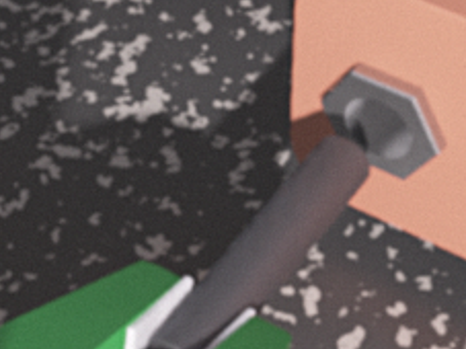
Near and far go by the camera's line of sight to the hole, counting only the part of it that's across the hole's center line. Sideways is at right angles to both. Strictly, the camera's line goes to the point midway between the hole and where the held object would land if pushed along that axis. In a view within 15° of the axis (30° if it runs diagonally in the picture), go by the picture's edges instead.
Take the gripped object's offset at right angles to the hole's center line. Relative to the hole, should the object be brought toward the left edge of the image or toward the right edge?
It should be brought toward the right edge.

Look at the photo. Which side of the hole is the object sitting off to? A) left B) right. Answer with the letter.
A

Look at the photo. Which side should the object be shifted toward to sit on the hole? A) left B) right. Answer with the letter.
B
